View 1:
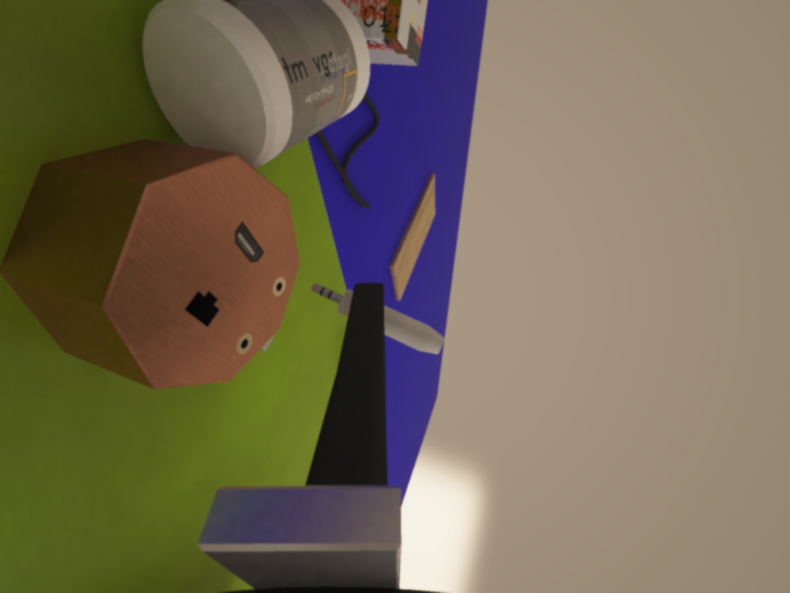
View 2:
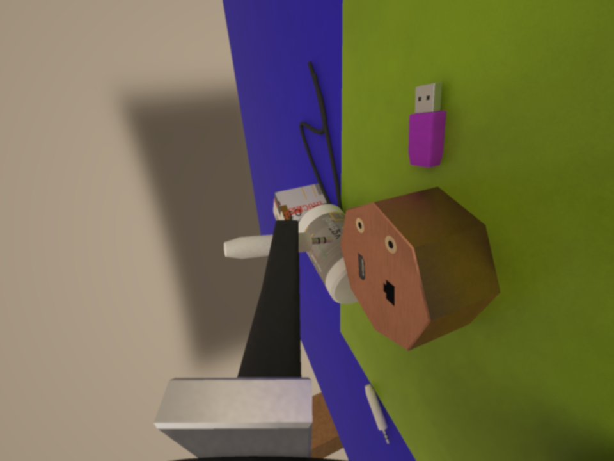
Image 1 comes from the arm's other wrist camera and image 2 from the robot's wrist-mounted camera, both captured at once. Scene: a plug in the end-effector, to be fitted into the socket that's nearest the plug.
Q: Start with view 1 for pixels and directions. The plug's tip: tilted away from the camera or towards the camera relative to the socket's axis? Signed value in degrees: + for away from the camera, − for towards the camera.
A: -9

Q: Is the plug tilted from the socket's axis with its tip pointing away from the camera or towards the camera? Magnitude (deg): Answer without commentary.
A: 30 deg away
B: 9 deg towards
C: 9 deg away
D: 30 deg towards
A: B
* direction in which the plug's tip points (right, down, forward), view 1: [-0.90, -0.41, 0.12]
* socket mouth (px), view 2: (360, 225)
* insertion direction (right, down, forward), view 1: [-0.93, -0.23, 0.27]
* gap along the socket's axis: 16.8 mm
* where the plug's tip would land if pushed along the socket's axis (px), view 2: (358, 231)

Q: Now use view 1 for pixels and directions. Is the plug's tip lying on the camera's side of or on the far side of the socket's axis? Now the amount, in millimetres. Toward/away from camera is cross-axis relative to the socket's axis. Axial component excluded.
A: camera's side, 3.4 mm
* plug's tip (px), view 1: (312, 286)

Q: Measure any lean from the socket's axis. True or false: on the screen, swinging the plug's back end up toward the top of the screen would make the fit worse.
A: False

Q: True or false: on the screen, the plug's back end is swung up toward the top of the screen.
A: False
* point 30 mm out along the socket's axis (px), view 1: (343, 303)
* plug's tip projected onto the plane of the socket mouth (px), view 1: (276, 277)

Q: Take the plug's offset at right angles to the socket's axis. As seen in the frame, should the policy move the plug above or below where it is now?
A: Below
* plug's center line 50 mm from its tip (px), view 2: (237, 248)
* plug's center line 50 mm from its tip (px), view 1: (428, 340)
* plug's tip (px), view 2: (331, 239)
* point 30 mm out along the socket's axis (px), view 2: (308, 239)
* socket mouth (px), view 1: (279, 286)

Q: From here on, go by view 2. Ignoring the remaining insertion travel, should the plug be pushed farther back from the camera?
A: No.

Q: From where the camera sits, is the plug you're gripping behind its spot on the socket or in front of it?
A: Behind
